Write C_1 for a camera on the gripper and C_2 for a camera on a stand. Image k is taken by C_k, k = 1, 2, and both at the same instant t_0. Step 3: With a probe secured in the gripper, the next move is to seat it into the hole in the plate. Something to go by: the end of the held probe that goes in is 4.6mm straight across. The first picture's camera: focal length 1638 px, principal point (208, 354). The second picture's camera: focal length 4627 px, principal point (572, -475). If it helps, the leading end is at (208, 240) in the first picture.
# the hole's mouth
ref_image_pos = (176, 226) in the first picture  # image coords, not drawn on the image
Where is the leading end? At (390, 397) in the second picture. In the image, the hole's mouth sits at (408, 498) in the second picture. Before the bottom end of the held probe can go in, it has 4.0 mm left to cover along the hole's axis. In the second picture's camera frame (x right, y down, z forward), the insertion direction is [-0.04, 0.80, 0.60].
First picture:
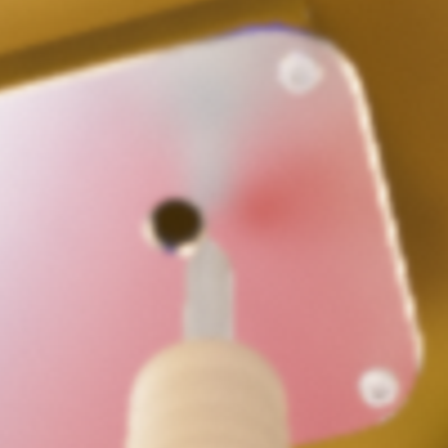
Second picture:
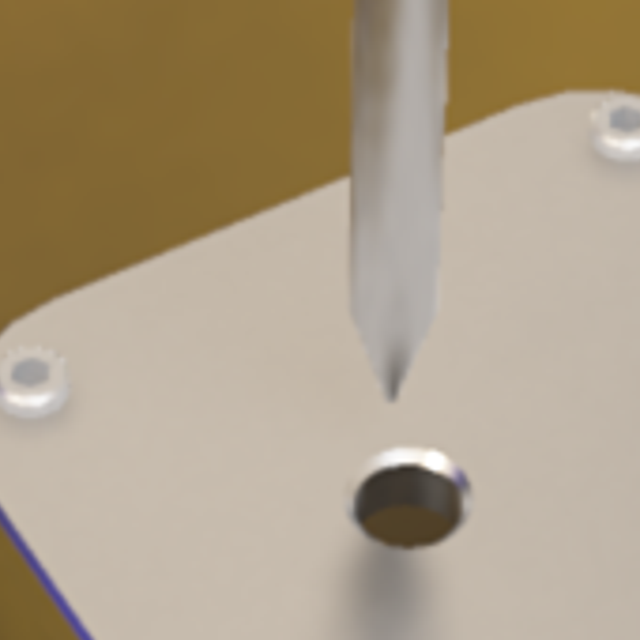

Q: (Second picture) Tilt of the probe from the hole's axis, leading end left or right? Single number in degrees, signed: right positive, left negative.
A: 0.0
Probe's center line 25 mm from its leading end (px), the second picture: (399, 44)
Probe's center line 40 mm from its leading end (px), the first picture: (208, 432)
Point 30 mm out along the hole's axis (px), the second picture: (421, 76)
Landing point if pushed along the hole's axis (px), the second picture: (389, 450)
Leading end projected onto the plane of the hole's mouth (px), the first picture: (208, 225)
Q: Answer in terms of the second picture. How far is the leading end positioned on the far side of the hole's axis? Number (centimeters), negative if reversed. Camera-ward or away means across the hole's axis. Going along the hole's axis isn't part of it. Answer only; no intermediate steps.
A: 0.3
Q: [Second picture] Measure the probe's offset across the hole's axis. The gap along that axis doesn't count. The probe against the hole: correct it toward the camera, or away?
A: toward the camera
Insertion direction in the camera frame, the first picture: [0.00, -0.46, 0.89]
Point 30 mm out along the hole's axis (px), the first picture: (170, 355)
